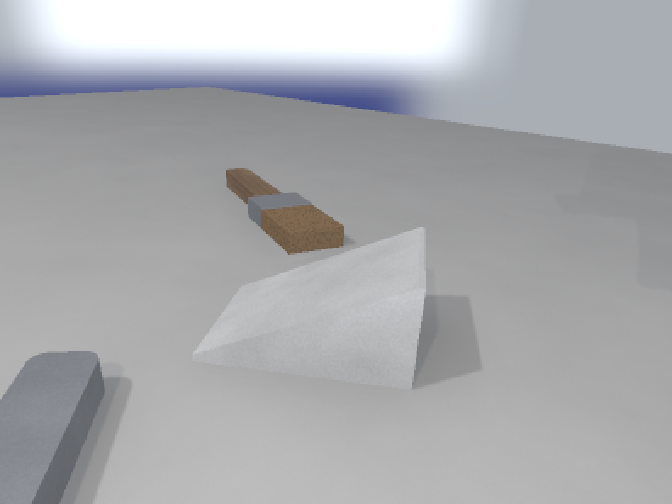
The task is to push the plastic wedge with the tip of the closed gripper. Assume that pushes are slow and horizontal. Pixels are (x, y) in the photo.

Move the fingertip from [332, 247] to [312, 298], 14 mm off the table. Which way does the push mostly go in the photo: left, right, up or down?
down

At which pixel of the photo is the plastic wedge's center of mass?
[343, 307]

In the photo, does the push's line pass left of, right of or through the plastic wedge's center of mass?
Left of it

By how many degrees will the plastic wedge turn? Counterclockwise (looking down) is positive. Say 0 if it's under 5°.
15
